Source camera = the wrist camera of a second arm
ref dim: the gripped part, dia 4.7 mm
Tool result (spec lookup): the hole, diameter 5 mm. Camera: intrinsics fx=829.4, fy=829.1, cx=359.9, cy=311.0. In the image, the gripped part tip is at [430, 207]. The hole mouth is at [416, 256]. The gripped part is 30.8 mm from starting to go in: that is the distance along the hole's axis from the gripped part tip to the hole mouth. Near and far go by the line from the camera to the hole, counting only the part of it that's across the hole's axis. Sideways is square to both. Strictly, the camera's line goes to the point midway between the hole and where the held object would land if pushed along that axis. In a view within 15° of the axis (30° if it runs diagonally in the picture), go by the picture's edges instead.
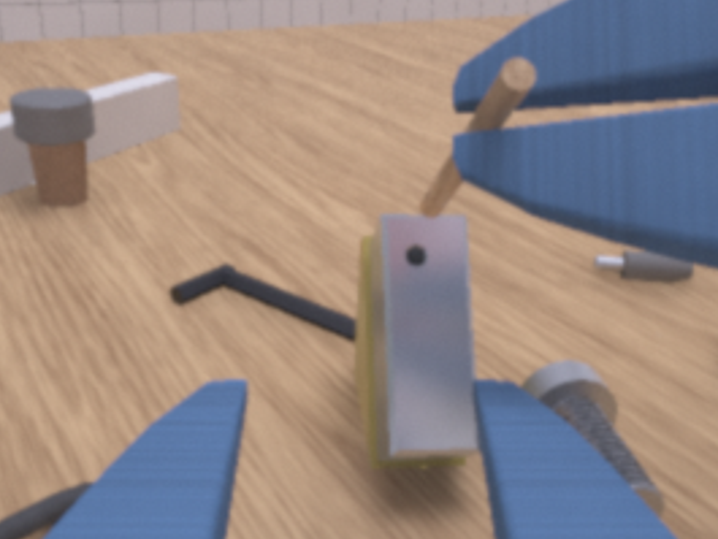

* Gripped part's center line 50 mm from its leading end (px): [501, 100]
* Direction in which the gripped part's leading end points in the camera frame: [-0.12, 0.19, 0.97]
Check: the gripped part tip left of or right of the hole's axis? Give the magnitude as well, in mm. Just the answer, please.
Left, 3 mm
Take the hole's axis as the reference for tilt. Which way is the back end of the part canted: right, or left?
It's canted right.
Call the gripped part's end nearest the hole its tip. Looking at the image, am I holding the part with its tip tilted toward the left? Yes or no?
Yes
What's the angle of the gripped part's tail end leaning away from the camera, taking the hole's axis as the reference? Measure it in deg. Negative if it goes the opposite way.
-1
